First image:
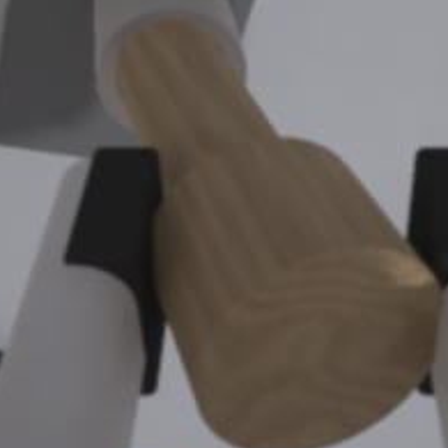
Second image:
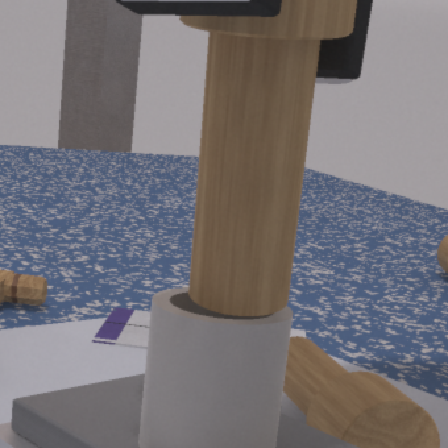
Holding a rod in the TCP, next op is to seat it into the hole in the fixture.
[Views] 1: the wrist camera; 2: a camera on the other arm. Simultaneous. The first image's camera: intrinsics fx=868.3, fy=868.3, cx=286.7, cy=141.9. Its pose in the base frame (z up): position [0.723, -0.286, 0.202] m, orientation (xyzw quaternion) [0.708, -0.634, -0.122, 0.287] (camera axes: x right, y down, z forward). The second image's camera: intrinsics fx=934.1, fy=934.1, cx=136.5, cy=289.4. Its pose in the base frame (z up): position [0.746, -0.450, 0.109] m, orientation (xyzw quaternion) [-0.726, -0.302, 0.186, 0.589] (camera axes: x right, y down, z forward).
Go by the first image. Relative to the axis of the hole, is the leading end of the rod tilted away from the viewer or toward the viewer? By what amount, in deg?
3° away
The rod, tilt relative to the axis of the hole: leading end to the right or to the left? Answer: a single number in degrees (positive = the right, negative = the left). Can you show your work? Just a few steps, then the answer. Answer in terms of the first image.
Leading end at (169, 70)
50 mm back along its center line: (257, 233)
If it were straight, that would be at (200, 260)
The difference has a component of 60.9 px to the right
At about 7.71 px/mm, that's 60.9 / 7.71 = 7.9 mm
Its rear end leans asin(7.9 / 50) = 9° that way, so its leading end points to the left
Answer: -9
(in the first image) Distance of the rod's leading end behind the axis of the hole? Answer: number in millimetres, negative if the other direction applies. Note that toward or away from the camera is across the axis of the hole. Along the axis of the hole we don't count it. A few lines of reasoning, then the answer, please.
The first image: leading end at (169, 70), hole at (173, 77)
The second image: leading end at (238, 295), hole at (222, 304)
Let g be the gap along the axis, d the offset away from the first image's camera, and s the offset to the right in the first image
s ≈ -0.5 mm
In the first image it looks -1.3 mm out along the axis: 0.5 g + 0.86 d = -1.3
In the second image it looks 2.1 mm out along the axis: 0.97 g + 0.09 d - 0.23 s = 2.1
Solving: g = 2.3 mm, d = -2.9 mm
Answer: -2.9
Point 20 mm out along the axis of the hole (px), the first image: (183, 139)
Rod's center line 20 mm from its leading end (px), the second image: (248, 195)
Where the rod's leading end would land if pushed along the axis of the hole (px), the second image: (236, 307)
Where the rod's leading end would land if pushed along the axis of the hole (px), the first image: (168, 64)
